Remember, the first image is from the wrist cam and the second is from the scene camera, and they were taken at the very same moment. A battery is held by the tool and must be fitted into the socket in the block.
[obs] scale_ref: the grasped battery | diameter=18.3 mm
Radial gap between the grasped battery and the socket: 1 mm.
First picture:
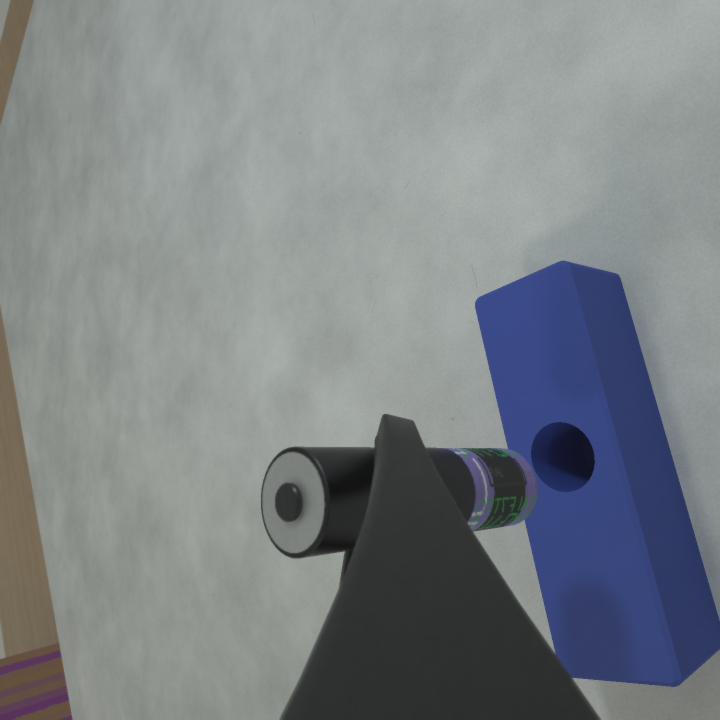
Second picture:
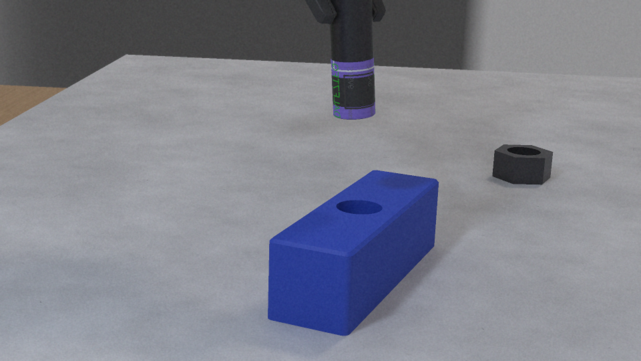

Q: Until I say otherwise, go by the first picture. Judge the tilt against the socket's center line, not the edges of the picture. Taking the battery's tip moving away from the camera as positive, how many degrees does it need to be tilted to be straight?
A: -3°

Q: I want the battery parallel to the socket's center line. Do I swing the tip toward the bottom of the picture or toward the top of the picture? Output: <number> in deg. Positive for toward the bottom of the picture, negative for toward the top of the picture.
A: -4

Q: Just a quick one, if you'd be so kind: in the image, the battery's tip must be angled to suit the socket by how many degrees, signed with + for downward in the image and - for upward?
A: -4°

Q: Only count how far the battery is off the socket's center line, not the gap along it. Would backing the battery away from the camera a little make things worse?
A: No
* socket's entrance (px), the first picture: (561, 456)
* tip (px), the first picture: (503, 486)
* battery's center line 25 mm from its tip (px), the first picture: (439, 491)
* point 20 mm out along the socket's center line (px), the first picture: (523, 463)
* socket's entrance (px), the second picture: (359, 207)
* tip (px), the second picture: (354, 114)
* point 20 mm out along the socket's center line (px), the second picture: (361, 162)
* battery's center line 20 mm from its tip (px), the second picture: (352, 69)
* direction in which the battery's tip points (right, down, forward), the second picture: [0.05, 0.95, 0.32]
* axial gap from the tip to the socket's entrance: 40 mm
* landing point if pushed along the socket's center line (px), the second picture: (350, 202)
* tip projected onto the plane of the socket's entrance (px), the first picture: (584, 469)

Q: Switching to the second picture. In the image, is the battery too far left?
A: Yes

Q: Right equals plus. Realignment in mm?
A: 4 mm
